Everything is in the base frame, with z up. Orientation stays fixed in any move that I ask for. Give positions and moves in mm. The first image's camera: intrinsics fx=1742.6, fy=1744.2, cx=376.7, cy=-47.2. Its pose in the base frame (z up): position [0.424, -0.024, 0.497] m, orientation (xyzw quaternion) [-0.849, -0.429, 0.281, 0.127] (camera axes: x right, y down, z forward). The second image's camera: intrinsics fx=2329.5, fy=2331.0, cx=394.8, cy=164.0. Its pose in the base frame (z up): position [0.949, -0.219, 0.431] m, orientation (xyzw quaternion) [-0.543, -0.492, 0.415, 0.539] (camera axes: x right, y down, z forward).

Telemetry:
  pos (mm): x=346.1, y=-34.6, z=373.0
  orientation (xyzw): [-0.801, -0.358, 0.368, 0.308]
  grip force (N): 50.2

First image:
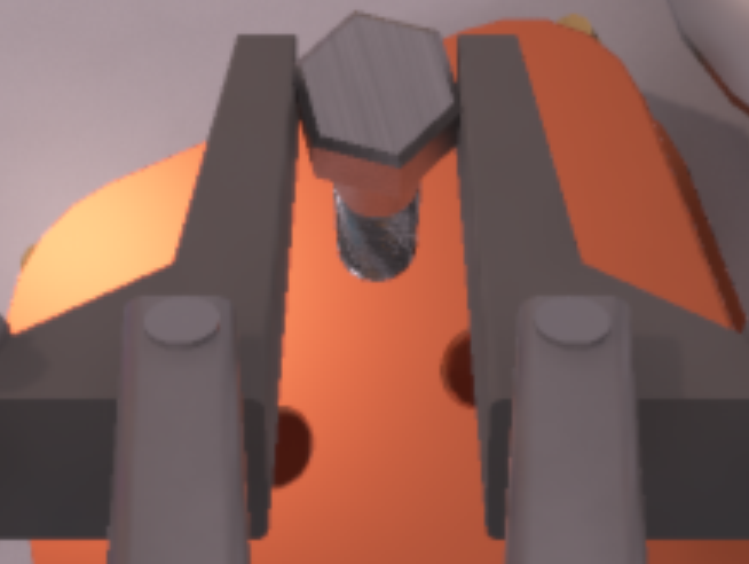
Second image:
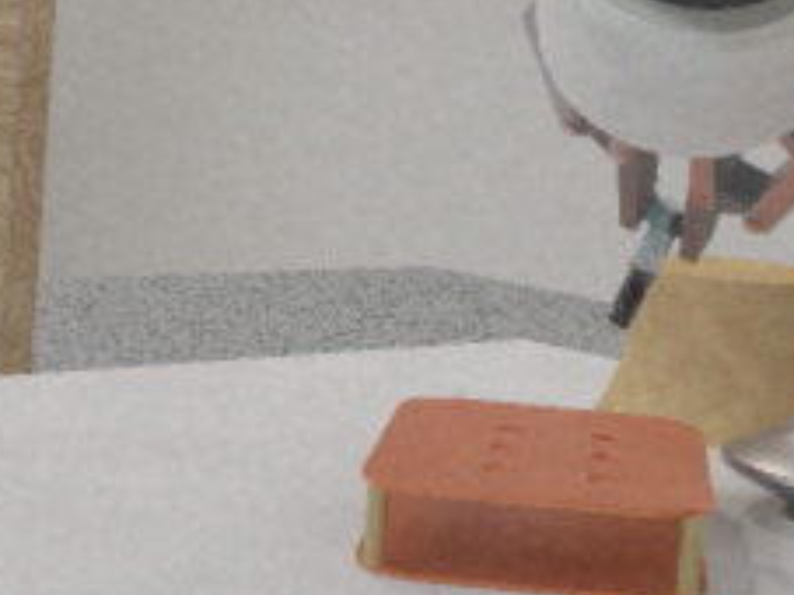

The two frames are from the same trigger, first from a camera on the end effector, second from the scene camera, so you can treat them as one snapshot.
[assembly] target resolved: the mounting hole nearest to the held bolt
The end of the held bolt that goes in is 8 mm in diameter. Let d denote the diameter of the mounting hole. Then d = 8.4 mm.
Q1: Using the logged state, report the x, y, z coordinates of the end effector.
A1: x=346.1, y=-34.6, z=373.0

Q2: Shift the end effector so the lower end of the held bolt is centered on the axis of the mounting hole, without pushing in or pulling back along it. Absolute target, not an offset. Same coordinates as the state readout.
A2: x=349.7, y=-36.4, z=373.0

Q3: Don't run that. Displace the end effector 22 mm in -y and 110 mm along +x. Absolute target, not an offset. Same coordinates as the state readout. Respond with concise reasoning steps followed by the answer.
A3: Now at x=346.1, y=-34.6, z=373.0
Move by x=110.0, y=-22.0, z=0.0
x: 346.1 + 110.0 = 456.1
y: -34.6 - 22.0 = -56.6
z: 373.0 + 0.0 = 373.0
Answer: x=456.1, y=-56.6, z=373.0
